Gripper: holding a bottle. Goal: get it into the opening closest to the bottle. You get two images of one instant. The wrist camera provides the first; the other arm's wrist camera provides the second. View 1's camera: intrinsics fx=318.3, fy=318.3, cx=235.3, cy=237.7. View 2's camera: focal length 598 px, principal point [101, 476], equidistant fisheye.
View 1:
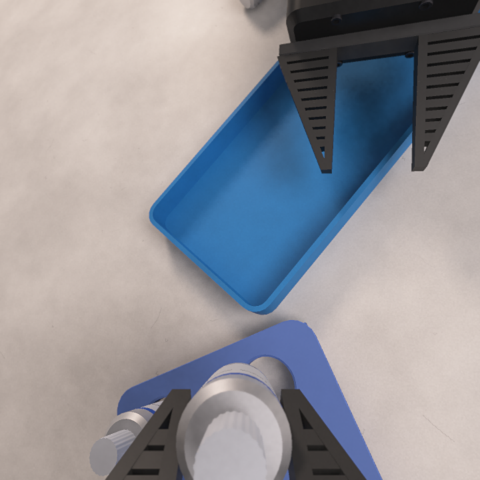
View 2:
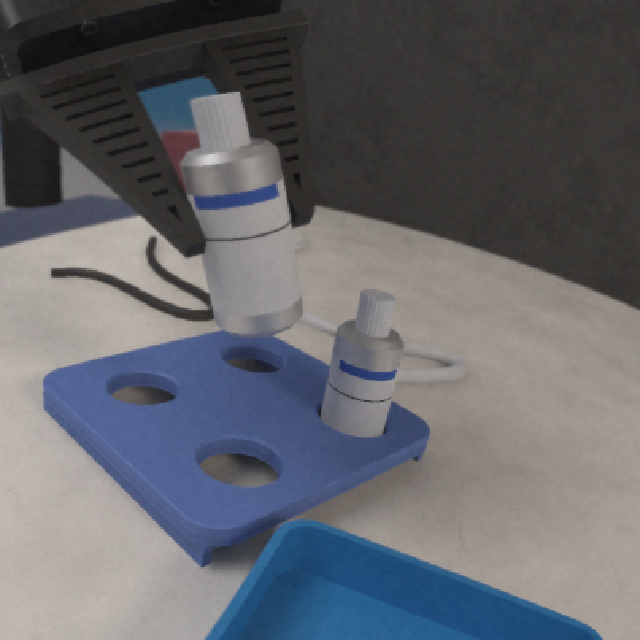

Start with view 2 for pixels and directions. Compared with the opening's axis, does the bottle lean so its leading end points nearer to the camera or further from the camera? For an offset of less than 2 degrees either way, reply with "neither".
further

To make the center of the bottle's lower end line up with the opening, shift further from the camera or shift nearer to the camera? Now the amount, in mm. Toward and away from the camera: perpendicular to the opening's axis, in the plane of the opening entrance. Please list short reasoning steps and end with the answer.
View 2: leading end at [260, 321], opening at [240, 459]
View 1: leading end at [238, 399], opening at [266, 386]
Let g be the gap along the axis, d the offset away from view 2's camera, and s the offset to the right in view 2
s ≈ 0.5 mm
In view 2 it looks 35.1 mm out along the axis: 0.84 g + 0.55 d = 35.1
In view 1 it looks -0.7 mm across the axis (down is positive): 0.62 d - 0.79 s = -0.7
Solving: g = 42.1 mm, d = -0.5 mm
So: 0.5 mm further

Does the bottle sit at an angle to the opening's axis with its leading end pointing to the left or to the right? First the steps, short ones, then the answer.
Leading end at [260, 321]
50 mm back along its center line: [221, 125]
If it were straight, that would be at [277, 122]
The difference has a component of 54.8 px to the left
At about 4.45 px/mm, that's 54.8 / 4.45 = 12.3 mm
Its rear end leans asin(12.3 / 50) = 14° that way, so its leading end points to the right
So: right
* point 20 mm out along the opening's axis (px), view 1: [255, 392]
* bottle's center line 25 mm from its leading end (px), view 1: [236, 418]
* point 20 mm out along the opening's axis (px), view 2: [249, 397]
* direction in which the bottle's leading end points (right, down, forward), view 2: [0.27, 0.77, 0.57]
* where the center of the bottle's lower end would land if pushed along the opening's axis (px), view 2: [242, 460]
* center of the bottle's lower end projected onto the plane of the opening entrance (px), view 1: [265, 385]
